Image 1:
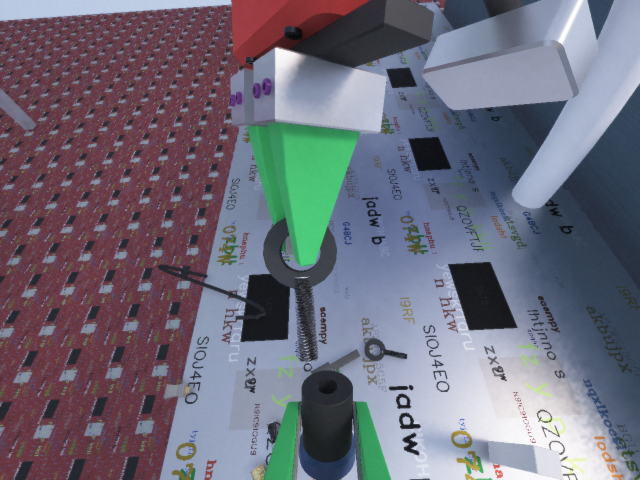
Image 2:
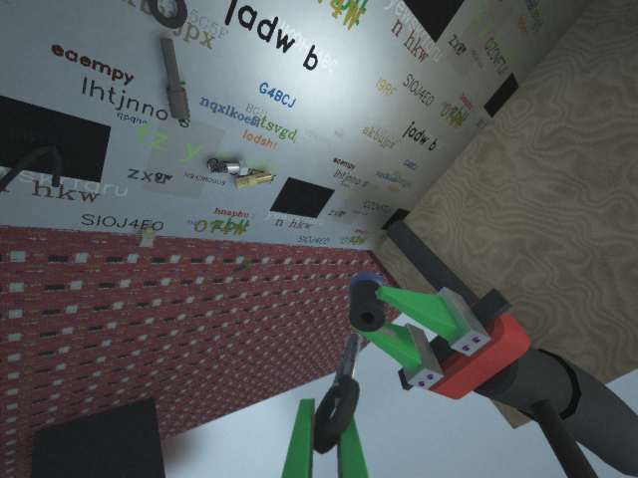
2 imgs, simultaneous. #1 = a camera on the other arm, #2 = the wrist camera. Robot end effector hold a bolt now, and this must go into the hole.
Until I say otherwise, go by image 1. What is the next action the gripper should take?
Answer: Swing the bolt's back end 3.9° to the right and 8.4° toward the viewer, pivoting on its leading end. Move the bolt 7.3 mm to the right and 2.5 mm toward the viewer. Then slide it straight in.
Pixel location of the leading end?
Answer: x=308, y=358
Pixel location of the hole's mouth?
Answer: x=327, y=386
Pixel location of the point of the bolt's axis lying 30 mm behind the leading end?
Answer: x=303, y=284
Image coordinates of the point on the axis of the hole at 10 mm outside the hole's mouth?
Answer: x=327, y=363
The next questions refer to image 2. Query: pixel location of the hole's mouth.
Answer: x=367, y=318
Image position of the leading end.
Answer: x=355, y=338
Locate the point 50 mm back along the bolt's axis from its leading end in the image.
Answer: x=329, y=427
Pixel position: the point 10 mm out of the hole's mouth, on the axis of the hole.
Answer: x=367, y=330
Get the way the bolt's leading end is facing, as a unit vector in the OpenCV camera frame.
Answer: [0.29, -0.36, 0.88]
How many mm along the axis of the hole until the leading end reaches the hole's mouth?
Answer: 10.8 mm
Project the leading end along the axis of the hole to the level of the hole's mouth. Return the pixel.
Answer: x=356, y=324
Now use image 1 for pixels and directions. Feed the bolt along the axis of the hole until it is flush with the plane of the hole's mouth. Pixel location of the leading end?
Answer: x=309, y=382
